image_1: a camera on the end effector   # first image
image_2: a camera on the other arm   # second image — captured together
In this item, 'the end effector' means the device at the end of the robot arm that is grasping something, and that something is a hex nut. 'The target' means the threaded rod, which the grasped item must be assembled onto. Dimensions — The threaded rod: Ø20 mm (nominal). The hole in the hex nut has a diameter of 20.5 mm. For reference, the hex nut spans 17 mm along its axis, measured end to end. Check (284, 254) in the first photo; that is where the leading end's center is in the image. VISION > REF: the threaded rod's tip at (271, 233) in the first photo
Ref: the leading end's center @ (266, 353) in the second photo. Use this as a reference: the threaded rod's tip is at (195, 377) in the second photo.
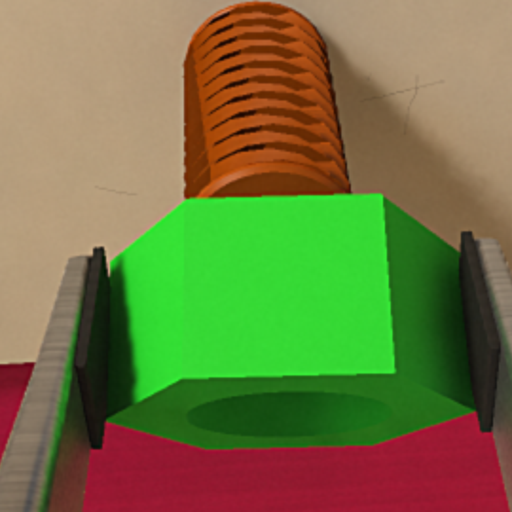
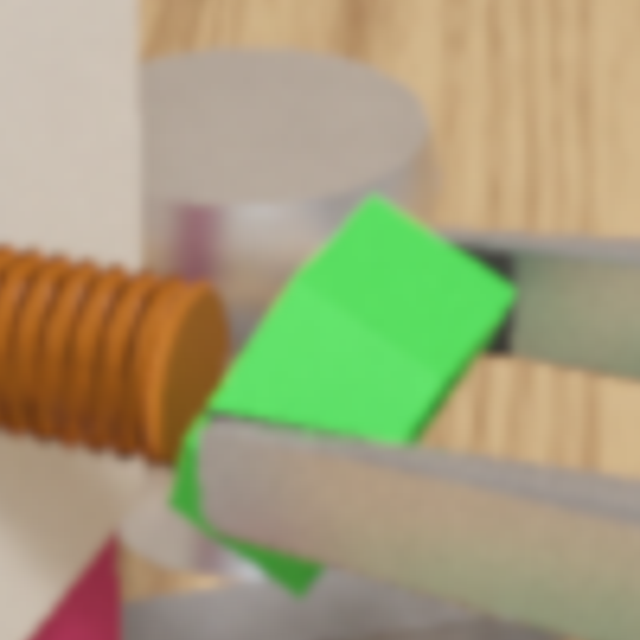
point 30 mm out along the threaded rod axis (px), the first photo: (291, 456)
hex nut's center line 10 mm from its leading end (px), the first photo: (287, 346)
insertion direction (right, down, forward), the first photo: [-0.06, -0.61, 0.79]
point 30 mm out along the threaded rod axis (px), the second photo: (477, 435)
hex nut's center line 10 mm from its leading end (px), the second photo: (348, 409)
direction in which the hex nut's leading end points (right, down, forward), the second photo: [-0.81, -0.58, 0.08]
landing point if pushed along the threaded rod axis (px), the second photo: (199, 339)
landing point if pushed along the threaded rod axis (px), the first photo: (280, 207)
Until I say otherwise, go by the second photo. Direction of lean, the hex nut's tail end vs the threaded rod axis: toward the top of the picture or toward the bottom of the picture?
down
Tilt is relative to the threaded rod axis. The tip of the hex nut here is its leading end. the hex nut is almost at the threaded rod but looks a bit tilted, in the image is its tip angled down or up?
its tip is angled up.
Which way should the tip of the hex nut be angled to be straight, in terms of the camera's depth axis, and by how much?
Away from the camera, 12°
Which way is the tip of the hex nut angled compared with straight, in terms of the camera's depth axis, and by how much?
Toward the camera, 12°
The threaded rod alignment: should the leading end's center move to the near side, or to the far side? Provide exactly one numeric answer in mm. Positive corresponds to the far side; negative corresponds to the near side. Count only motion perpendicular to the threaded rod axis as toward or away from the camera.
1.2
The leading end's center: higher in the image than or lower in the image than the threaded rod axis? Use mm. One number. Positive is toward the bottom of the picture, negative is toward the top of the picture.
-3.8
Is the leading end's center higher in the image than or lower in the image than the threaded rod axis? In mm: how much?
higher, 3.8 mm
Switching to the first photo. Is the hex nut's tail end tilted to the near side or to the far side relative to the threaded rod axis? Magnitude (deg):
far side, 25 deg
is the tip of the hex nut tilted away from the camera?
no
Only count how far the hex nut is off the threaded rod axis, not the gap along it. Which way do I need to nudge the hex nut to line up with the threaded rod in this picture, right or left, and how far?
Left, 1.2 mm
